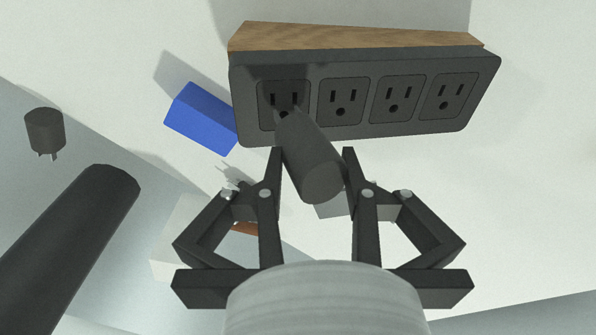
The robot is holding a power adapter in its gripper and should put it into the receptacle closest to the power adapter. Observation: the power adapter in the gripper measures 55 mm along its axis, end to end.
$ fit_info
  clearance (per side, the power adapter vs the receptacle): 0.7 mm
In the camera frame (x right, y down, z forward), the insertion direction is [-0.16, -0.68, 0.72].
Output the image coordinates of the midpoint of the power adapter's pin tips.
(285, 119)

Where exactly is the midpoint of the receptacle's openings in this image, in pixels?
(283, 106)

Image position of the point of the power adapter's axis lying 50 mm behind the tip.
(319, 176)

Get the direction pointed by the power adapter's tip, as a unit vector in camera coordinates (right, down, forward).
[-0.35, -0.65, 0.67]

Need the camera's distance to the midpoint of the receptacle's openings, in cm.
15.8 cm

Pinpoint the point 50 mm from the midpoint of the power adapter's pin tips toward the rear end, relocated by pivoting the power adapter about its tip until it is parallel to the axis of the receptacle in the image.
(299, 179)

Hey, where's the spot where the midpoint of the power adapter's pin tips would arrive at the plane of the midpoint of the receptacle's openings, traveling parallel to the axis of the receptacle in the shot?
(284, 115)

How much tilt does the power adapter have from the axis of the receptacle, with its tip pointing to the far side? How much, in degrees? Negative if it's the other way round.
-3

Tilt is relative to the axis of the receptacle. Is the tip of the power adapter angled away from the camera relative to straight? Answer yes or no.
no

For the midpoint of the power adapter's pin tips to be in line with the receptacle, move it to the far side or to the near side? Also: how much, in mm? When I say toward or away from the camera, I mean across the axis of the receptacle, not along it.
near side, 5.7 mm

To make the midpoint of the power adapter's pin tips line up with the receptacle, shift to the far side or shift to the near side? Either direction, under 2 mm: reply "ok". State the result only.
near side

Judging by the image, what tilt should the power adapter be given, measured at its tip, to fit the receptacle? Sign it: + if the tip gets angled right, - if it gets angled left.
11°
